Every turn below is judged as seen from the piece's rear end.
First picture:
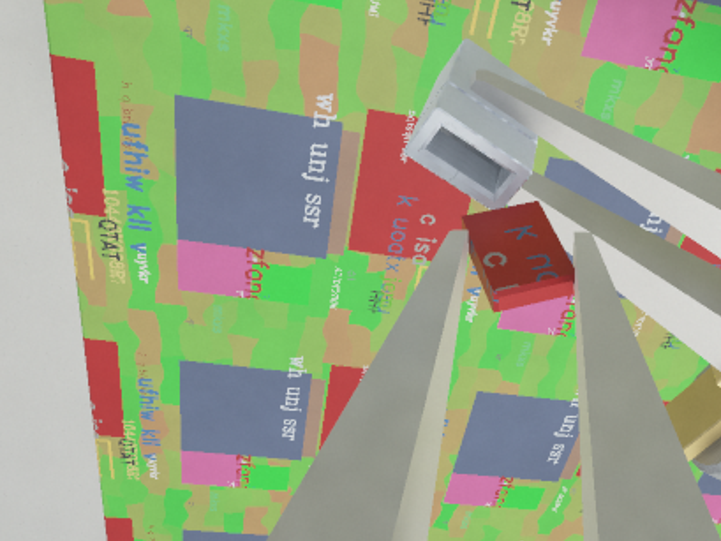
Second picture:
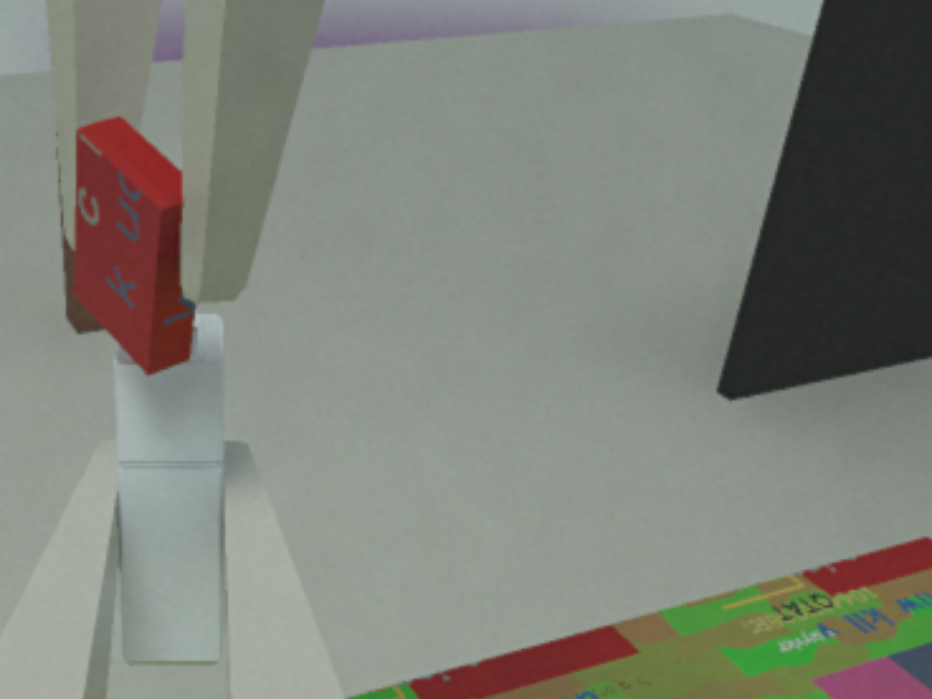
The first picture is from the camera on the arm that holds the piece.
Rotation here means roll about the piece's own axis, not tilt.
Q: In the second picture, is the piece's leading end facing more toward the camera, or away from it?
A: Away
